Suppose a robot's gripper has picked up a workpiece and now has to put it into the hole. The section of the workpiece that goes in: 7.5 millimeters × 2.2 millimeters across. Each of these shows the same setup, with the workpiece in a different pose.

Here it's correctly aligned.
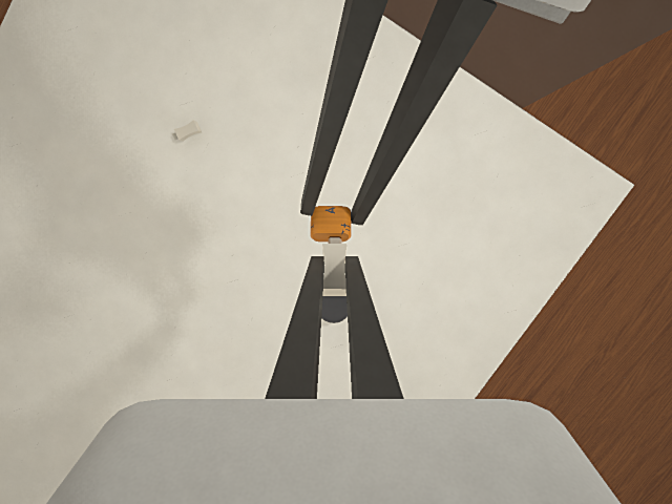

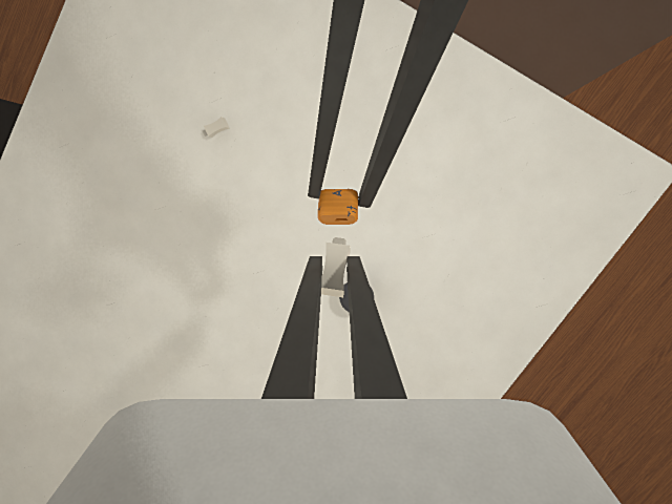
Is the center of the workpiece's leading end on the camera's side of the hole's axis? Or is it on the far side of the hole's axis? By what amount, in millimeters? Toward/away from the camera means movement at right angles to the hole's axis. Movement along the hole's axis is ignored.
Far side, 1.4 mm

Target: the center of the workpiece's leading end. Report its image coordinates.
(339, 238)

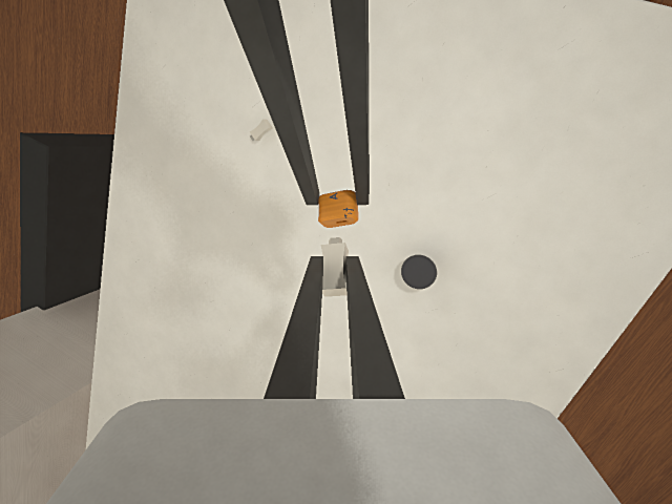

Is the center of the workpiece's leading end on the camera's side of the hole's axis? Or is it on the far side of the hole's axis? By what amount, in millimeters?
Camera's side, 2.7 mm

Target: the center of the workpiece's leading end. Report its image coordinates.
(335, 238)

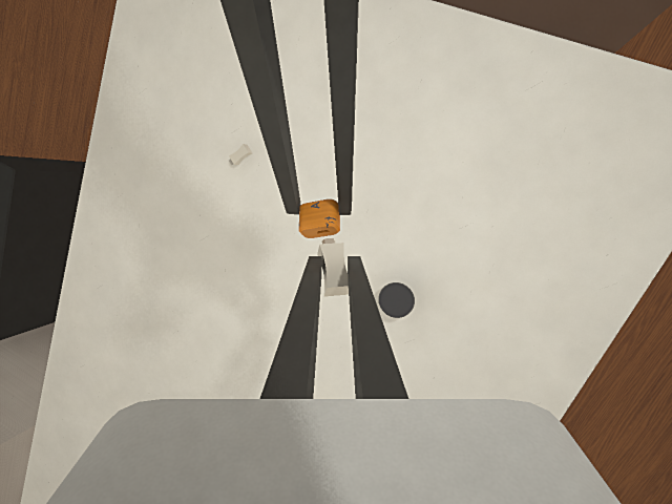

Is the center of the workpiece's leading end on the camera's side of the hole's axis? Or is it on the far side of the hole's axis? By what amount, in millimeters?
Far side, 3.4 mm

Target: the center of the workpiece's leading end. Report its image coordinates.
(328, 239)

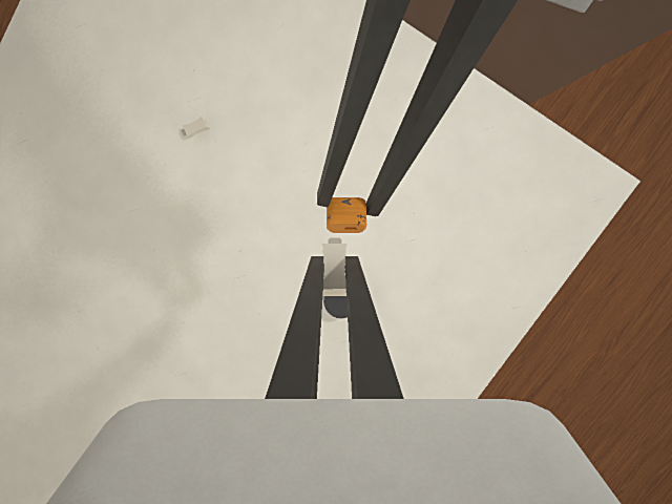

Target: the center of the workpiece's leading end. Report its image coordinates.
(334, 238)

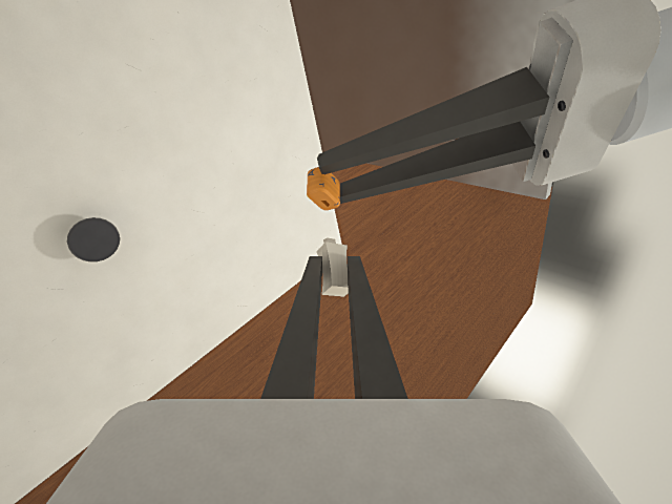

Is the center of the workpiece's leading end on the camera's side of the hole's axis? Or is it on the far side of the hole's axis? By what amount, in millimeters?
Camera's side, 1.5 mm

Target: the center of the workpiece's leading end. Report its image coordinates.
(330, 239)

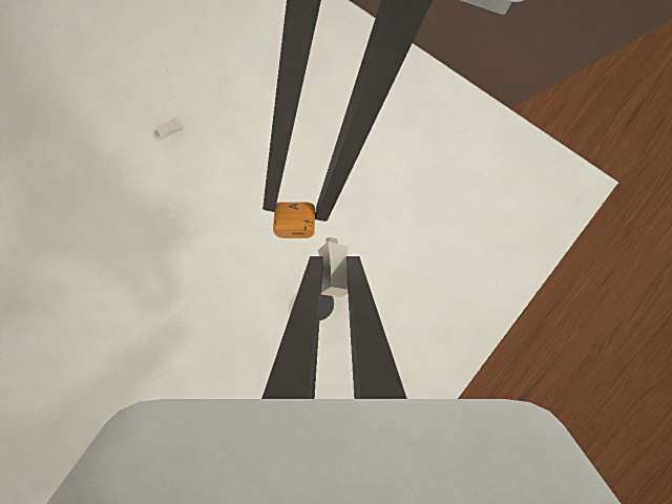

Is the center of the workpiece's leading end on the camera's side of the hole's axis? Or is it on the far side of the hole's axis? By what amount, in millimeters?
Far side, 1.6 mm

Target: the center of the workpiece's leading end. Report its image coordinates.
(332, 238)

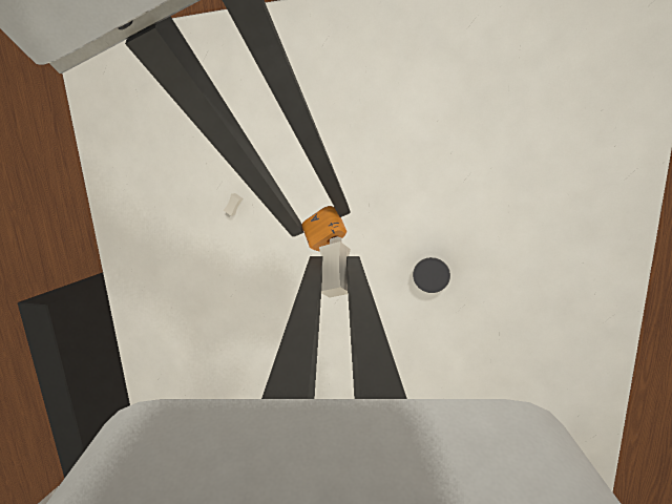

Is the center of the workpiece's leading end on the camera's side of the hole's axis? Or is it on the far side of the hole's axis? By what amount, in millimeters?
Camera's side, 1.1 mm

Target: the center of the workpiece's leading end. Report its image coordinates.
(334, 238)
